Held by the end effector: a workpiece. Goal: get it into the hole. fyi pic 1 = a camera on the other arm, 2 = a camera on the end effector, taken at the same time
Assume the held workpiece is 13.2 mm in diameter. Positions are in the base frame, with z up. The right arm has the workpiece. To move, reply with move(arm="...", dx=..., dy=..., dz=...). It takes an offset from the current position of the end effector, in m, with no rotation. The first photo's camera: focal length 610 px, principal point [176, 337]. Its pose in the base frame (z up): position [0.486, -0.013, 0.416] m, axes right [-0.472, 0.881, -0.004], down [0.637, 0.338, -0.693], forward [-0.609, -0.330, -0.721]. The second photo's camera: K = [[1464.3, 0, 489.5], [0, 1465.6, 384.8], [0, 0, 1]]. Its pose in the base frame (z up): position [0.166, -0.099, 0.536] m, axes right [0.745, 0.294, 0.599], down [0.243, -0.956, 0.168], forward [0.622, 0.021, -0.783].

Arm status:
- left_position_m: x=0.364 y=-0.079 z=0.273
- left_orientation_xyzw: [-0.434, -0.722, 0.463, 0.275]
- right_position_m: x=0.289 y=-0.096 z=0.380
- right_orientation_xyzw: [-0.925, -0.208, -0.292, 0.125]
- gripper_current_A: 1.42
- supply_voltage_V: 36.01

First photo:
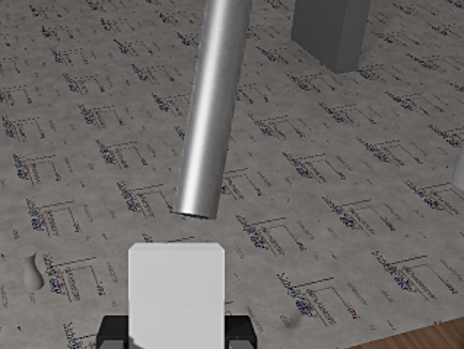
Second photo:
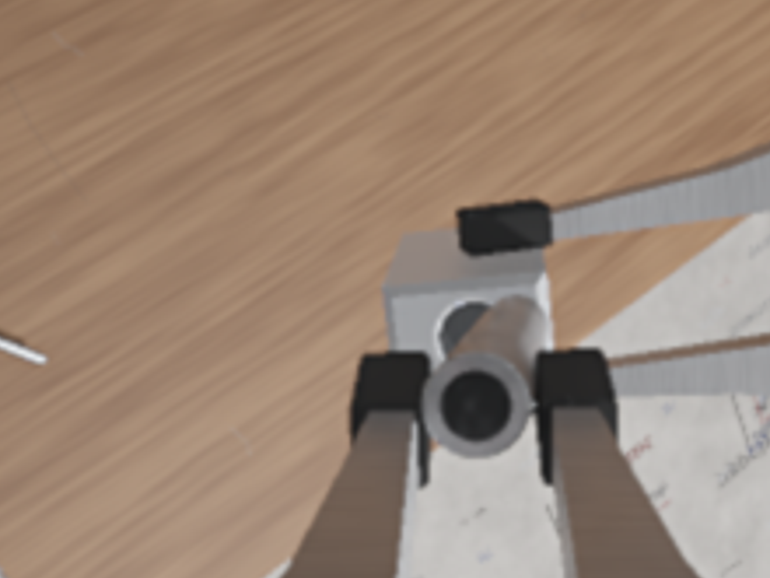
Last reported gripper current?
1.42 A
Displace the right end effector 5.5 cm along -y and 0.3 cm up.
move(arm="right", dx=0.000, dy=-0.055, dz=0.003)
